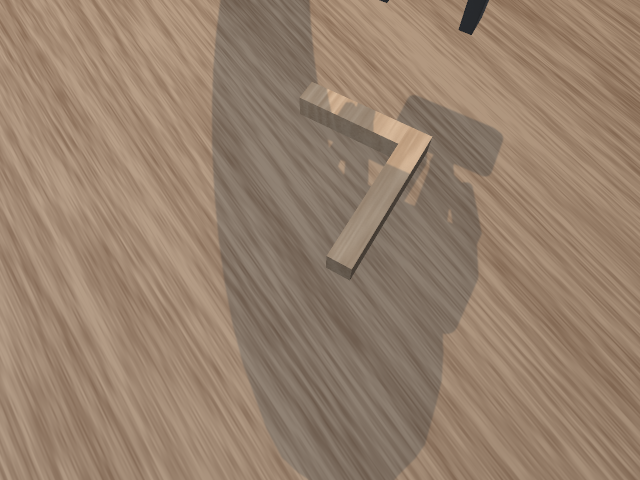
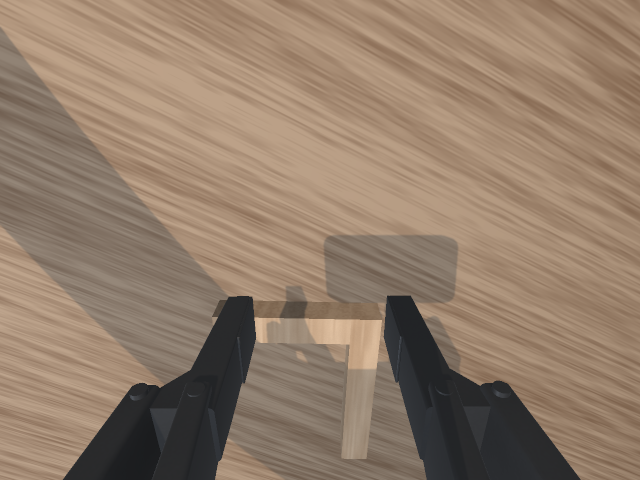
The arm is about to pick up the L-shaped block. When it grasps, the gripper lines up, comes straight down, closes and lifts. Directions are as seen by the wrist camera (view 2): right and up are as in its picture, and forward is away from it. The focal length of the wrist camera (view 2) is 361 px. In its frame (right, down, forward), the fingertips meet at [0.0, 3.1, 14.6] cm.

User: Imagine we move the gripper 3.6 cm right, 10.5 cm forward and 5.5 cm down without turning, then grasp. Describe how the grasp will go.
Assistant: It's held firmly, and lifts cleanly.

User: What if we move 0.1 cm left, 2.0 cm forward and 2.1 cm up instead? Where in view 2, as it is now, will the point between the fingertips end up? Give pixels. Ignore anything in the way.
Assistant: [318, 261]

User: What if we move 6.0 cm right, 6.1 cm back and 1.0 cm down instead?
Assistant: [573, 412]

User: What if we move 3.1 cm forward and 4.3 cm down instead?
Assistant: [319, 390]

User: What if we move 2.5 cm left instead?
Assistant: [257, 317]
